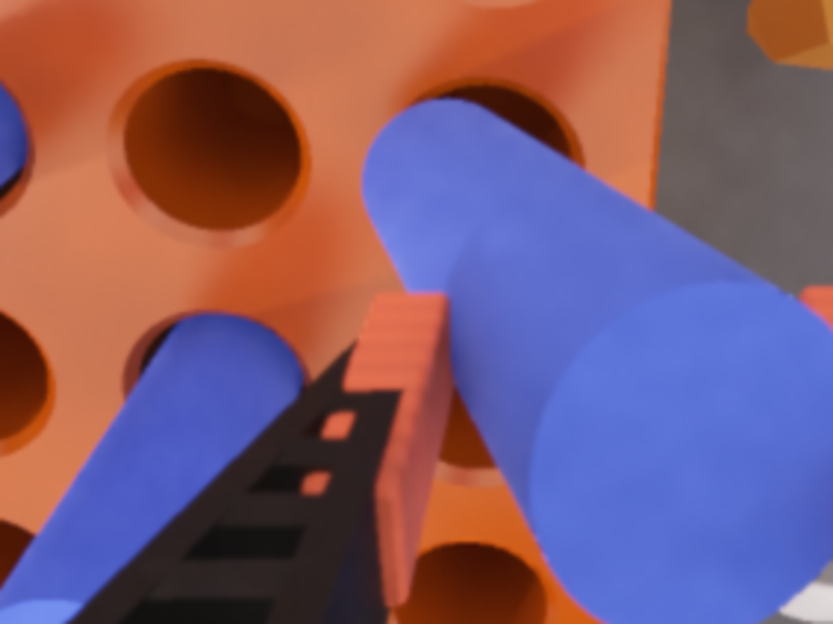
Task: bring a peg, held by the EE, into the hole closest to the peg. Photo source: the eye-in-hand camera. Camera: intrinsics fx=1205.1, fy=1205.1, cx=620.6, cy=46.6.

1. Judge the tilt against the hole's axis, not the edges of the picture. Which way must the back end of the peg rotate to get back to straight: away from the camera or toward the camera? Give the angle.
Away from the camera, 18°
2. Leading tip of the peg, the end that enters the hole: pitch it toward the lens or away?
Toward the lens
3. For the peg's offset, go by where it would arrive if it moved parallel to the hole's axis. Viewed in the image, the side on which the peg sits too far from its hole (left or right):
Left
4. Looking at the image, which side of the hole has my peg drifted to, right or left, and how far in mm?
Left, 5 mm
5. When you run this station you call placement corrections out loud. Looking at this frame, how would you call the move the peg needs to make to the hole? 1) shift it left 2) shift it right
2
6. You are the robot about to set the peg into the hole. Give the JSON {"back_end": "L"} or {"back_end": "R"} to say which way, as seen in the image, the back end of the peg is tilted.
{"back_end": "R"}
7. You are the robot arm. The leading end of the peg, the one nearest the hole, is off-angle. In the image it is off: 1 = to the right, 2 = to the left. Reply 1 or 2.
2
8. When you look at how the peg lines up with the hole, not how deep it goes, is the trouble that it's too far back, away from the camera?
No
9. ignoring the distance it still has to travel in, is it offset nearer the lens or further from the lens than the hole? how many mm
nearer the lens, 1 mm
